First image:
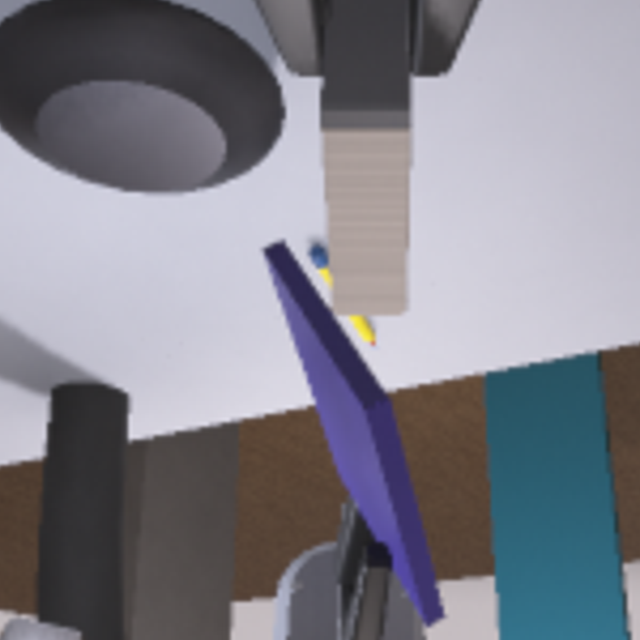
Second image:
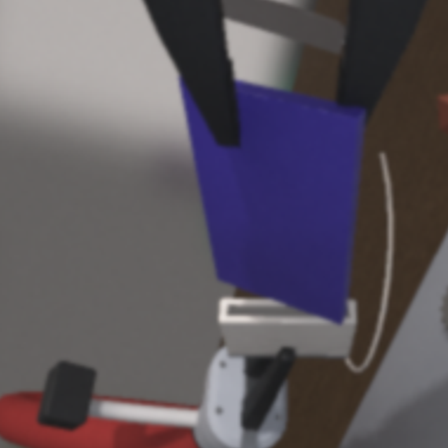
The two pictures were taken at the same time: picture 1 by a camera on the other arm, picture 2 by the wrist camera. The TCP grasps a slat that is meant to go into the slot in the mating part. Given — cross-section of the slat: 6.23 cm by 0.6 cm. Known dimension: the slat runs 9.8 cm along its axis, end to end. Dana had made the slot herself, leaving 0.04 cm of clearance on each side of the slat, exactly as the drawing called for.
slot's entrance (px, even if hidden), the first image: (370, 192)
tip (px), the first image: (319, 316)
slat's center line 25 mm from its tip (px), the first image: (341, 386)
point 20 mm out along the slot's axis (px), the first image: (371, 263)
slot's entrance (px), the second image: (287, 310)
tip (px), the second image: (279, 297)
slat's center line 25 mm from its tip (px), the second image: (277, 258)
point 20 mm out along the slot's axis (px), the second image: (287, 290)
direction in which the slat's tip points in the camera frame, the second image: [0.03, 0.63, 0.77]
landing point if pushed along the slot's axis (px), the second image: (280, 331)
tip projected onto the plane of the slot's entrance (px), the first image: (311, 202)

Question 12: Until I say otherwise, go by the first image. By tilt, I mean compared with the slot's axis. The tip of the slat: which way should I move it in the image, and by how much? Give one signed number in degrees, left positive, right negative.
-9°

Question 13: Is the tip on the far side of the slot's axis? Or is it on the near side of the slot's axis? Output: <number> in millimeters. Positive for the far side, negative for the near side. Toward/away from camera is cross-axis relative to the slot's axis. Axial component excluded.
-2.7

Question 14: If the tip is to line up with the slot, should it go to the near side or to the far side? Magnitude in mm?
far side, 2.7 mm

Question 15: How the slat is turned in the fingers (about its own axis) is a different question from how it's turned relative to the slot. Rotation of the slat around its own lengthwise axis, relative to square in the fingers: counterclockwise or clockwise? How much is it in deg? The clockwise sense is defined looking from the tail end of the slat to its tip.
clockwise, 26°

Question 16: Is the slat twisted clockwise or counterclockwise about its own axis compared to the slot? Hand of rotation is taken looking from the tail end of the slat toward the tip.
clockwise

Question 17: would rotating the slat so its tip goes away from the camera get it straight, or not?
no

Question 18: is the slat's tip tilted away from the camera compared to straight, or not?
yes
